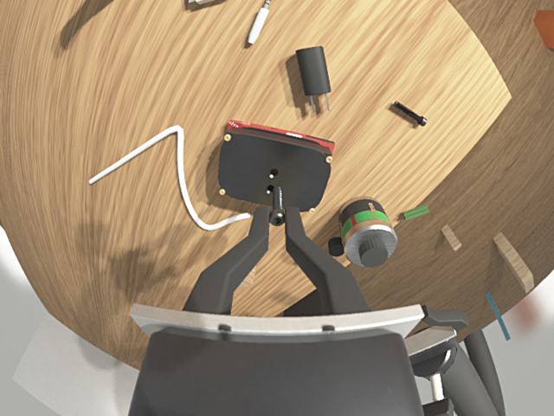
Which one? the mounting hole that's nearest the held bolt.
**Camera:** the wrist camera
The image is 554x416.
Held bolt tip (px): (277, 190)
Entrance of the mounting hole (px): (273, 173)
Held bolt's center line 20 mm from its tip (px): (277, 205)
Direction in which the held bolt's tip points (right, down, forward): [0.00, -0.55, 0.83]
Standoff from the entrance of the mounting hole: 31.3 mm
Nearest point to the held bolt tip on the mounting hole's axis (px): (269, 191)
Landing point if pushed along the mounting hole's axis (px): (280, 171)
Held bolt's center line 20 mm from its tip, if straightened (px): (274, 205)
